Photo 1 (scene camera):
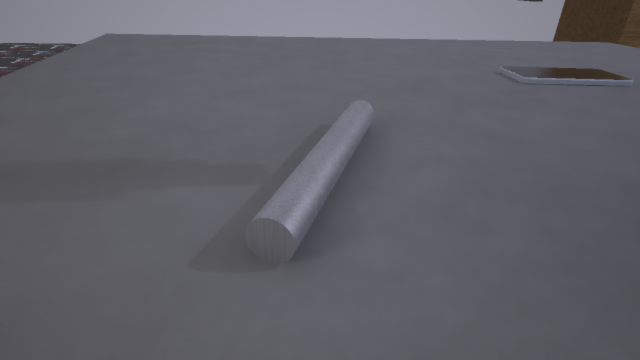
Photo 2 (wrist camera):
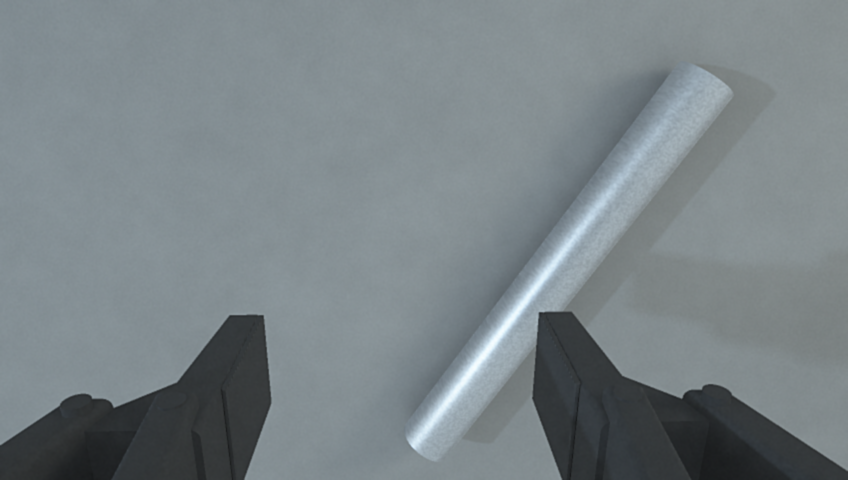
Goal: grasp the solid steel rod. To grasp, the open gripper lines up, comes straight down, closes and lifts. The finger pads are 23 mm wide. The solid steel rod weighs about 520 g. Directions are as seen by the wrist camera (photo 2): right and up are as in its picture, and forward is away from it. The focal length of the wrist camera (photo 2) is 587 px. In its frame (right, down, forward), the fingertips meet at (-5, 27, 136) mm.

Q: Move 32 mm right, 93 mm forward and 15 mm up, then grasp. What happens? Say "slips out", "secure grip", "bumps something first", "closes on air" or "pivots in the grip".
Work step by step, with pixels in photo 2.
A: Open fingertips: (412, 272) and (570, 270)
Their height above the table: 7 mm
Way in: a finger hits the solid steel rod at (585, 257).
Answer: bumps something first
